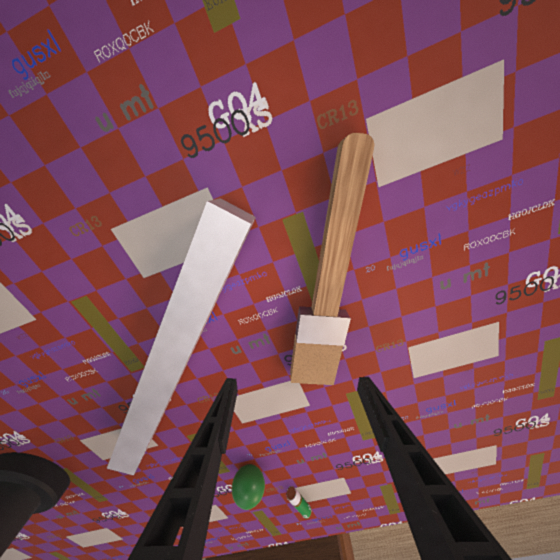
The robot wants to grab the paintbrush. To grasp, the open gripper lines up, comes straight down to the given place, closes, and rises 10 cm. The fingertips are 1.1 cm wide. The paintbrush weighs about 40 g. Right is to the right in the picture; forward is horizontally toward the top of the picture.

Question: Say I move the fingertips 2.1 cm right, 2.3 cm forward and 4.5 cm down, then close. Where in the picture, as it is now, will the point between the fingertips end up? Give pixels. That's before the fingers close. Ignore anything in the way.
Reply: (321, 309)

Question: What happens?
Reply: The fingers miss it, and close on air.

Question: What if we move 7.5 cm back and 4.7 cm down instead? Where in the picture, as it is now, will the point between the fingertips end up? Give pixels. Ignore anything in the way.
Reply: (290, 401)

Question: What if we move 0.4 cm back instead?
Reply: (297, 388)

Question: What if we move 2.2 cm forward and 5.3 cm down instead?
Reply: (292, 305)

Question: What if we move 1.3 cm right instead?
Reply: (320, 383)

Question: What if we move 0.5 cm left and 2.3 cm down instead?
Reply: (286, 355)

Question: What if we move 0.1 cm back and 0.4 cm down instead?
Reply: (297, 379)

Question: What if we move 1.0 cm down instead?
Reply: (296, 370)
